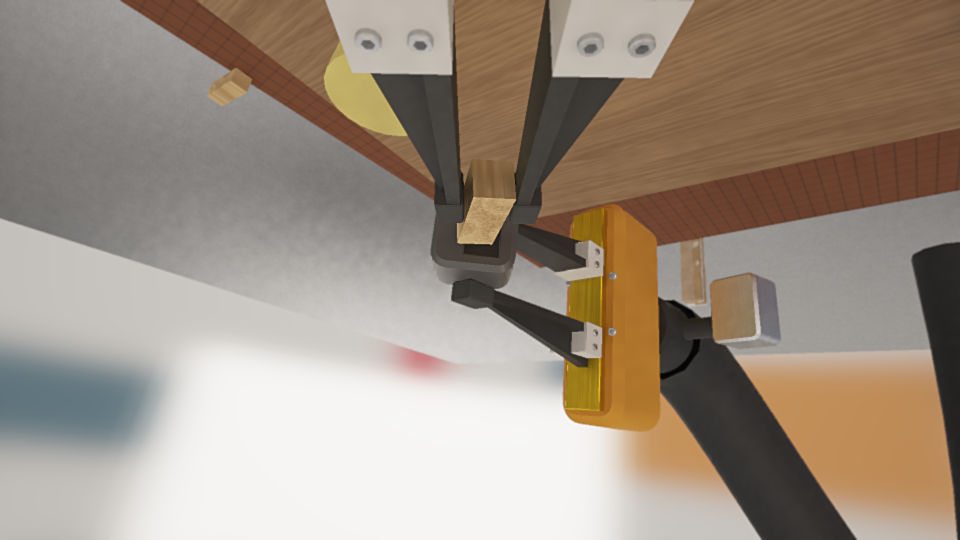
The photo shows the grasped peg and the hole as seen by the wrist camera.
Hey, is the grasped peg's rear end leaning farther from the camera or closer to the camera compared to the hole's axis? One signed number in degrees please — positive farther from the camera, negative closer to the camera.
1

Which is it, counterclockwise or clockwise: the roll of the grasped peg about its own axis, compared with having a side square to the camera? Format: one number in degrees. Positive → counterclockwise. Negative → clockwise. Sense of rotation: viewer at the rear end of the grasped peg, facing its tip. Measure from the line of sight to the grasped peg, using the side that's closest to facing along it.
22

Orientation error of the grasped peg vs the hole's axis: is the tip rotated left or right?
Left

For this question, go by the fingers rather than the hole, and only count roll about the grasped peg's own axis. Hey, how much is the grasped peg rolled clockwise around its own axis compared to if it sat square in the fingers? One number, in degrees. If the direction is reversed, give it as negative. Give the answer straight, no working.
-3

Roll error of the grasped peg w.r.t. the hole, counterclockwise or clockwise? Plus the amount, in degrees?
8 degrees counterclockwise

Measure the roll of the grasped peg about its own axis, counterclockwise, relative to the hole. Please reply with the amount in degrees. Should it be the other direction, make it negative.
8

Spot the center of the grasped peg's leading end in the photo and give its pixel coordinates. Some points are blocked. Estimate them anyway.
(474, 227)

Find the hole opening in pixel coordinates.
(482, 238)

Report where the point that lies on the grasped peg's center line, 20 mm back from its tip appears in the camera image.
(483, 204)

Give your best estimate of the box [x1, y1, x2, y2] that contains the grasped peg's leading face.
[456, 211, 492, 244]

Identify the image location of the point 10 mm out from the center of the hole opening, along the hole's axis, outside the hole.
(483, 228)

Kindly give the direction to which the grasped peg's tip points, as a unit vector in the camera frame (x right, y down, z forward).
[-0.18, 0.33, 0.93]

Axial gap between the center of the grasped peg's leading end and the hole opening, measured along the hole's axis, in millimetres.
11 mm

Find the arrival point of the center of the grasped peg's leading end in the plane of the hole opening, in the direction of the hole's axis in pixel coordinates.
(473, 238)
